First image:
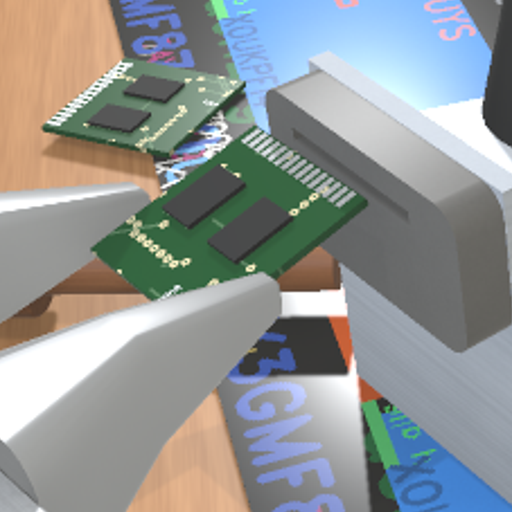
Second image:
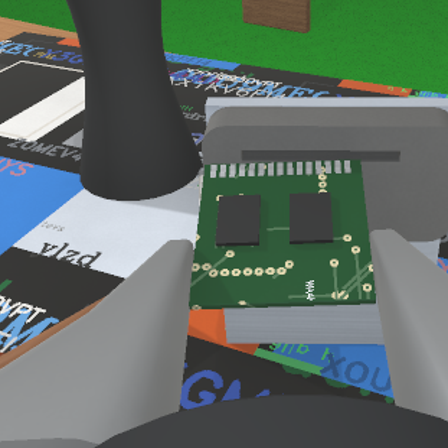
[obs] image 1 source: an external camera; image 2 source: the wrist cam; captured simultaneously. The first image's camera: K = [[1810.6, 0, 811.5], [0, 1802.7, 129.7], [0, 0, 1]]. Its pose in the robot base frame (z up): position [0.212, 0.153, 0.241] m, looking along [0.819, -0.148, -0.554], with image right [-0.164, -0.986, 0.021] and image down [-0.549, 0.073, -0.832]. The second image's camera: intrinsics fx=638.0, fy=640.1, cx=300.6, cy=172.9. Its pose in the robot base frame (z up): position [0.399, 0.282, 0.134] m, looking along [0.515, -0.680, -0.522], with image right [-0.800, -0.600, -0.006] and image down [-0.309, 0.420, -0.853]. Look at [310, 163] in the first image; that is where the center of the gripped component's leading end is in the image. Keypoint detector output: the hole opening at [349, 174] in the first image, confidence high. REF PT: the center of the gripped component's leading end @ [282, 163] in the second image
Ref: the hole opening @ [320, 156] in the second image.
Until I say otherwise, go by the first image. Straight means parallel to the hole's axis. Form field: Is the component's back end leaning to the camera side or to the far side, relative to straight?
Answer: The back end leans 8.1° to the far side.
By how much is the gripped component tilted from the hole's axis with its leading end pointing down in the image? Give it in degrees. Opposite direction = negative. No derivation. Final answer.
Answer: -13.3
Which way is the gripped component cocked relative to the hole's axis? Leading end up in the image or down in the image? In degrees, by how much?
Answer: up, 13.3°
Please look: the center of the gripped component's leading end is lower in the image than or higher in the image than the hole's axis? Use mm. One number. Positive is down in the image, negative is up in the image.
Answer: -4
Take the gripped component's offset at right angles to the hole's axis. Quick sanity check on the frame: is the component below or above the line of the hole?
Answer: Above
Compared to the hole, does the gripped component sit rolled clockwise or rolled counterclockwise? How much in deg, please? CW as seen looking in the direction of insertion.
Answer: counterclockwise, 1.5°
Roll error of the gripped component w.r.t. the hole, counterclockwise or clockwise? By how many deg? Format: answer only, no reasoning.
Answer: counterclockwise, 1.5°
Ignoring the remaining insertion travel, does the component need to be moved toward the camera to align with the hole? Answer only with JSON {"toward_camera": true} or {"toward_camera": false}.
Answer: {"toward_camera": true}
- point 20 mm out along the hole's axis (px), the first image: [242, 224]
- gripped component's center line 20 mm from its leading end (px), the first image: [214, 237]
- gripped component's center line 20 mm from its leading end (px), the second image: [282, 239]
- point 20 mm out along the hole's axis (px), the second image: [321, 209]
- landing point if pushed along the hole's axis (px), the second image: [283, 158]
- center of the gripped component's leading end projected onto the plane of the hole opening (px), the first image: [322, 157]
